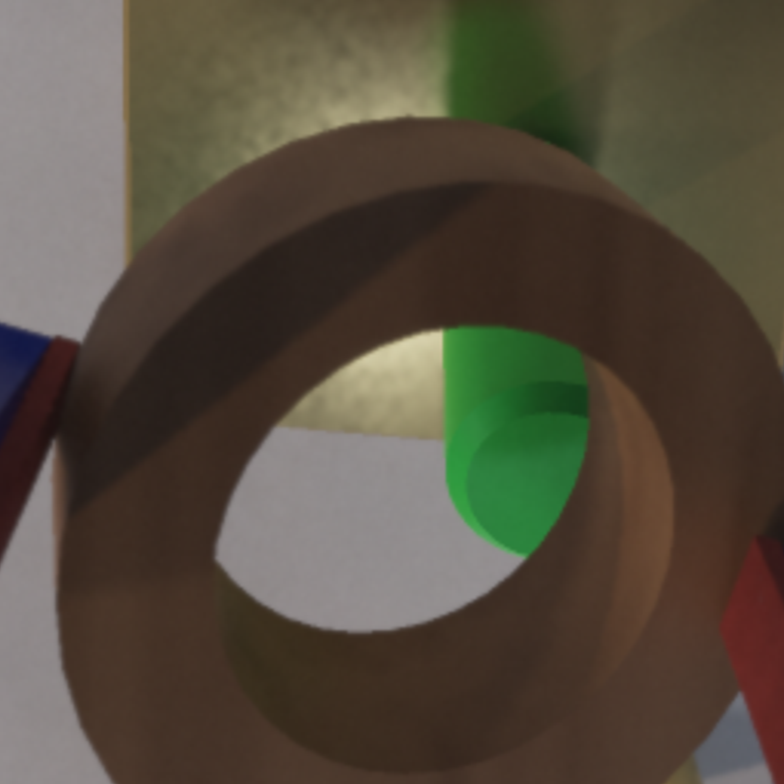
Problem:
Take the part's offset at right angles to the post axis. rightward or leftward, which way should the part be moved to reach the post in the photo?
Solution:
rightward
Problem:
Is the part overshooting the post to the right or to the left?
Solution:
left
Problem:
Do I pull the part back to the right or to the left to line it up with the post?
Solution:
right
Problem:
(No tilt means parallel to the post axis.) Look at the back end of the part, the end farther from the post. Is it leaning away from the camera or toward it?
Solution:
Toward it
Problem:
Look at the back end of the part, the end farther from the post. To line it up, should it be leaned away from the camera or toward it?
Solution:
Away
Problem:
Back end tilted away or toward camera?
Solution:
toward
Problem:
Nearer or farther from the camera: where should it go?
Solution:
farther
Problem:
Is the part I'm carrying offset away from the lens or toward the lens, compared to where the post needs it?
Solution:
It's offset toward the lens.
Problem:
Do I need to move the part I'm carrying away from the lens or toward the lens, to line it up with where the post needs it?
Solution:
I need to move it away from the lens.
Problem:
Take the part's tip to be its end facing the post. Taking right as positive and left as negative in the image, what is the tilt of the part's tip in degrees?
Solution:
-17.6°
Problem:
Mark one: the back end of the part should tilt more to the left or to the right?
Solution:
left
